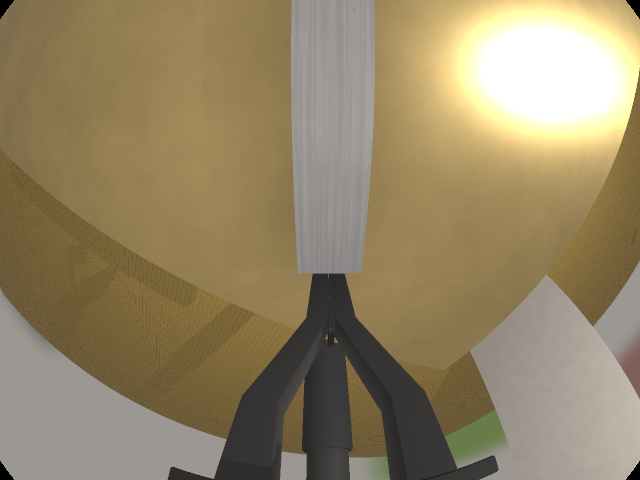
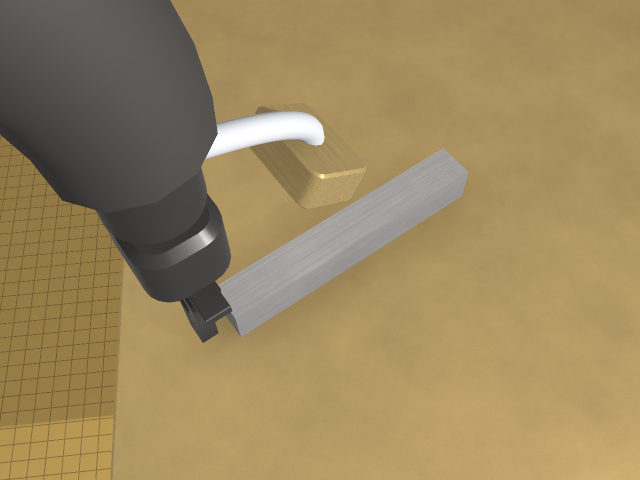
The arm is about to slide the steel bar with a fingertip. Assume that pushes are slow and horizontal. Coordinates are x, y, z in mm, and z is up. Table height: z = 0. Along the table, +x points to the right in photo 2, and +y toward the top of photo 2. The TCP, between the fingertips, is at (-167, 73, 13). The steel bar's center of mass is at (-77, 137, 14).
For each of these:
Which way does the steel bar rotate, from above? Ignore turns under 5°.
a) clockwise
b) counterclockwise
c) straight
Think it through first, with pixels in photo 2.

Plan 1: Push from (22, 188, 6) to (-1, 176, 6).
Center of mass: (346, 238)
Path: (482, 182) to (452, 197)
Looking along the push, its line passes 1 mm left of the center of mass.
That leaves almost no lever to turn it.
Answer: c
